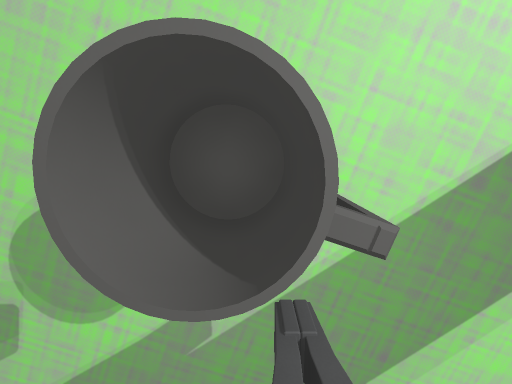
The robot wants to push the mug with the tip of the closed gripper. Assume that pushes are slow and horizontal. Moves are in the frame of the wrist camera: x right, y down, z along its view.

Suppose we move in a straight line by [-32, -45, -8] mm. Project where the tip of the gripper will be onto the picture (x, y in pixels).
[222, 228]

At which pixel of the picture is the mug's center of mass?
[230, 173]

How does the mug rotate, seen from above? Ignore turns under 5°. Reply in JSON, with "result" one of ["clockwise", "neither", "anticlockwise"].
{"result": "clockwise"}

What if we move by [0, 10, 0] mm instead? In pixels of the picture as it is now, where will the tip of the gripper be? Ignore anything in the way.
[292, 343]

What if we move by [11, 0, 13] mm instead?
[310, 308]

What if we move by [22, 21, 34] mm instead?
[319, 326]

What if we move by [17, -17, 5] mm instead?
[325, 282]

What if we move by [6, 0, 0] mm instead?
[303, 321]

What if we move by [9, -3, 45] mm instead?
[295, 281]
